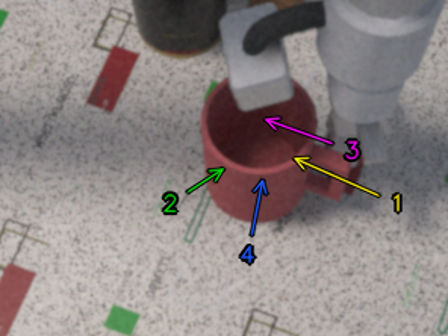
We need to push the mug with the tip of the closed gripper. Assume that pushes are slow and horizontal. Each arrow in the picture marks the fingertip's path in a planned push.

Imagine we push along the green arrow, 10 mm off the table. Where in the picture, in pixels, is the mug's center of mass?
[265, 157]

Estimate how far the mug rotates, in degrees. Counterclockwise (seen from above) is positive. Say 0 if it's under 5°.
-17
